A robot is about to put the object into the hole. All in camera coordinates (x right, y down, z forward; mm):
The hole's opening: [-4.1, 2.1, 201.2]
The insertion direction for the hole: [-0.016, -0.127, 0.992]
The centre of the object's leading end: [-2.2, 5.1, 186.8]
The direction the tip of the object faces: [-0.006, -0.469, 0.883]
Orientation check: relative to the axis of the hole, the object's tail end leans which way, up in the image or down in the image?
down
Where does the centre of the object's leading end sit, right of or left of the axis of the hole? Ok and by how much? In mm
right, 2 mm
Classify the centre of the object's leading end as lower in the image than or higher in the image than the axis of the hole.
lower
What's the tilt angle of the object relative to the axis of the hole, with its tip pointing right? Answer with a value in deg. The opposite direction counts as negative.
1
